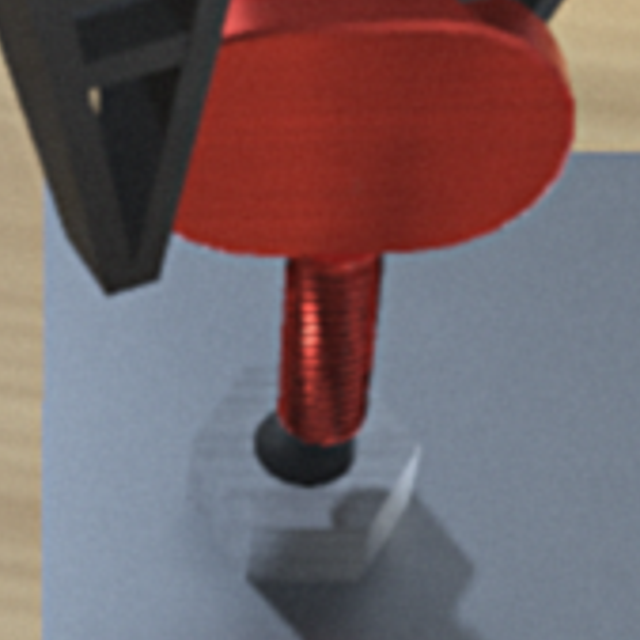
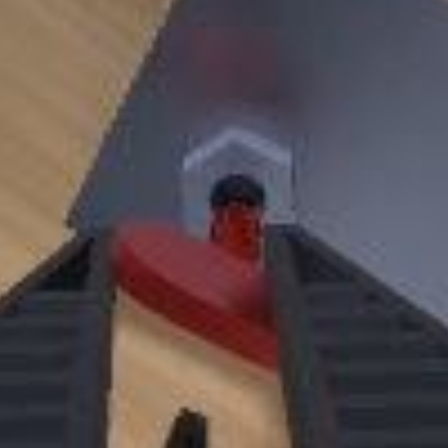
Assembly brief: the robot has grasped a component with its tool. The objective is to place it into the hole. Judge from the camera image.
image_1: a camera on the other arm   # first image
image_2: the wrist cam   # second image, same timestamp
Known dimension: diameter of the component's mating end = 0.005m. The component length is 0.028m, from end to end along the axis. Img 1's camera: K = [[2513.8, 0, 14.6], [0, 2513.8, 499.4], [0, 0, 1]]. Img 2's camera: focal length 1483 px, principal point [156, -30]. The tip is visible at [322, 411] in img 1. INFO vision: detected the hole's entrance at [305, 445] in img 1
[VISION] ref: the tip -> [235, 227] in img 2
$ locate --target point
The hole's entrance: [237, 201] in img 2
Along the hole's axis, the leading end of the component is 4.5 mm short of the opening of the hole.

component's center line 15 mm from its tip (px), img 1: [338, 212]
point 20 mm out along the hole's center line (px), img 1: [341, 203]
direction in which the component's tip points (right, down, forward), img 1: [0.04, 0.62, 0.78]
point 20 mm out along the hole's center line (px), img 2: [230, 279]
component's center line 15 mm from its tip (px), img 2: [229, 276]
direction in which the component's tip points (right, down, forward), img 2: [0.09, -0.11, 0.99]
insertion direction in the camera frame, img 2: [0.09, -0.18, 0.98]
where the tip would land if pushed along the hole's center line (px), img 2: [237, 212]
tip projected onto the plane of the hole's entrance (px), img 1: [314, 460]
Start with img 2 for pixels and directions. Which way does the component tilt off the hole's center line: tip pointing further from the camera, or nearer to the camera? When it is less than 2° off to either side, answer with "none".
further
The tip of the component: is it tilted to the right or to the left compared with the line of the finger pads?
right
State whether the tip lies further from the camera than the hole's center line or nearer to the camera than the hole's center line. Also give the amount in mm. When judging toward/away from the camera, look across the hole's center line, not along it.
further, 1 mm
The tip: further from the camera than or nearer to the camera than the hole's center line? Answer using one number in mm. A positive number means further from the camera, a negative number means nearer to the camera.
1
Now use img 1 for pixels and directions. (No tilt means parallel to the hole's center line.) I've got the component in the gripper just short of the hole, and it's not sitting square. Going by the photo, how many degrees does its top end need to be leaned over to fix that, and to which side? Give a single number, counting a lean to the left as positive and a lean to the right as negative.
-3°
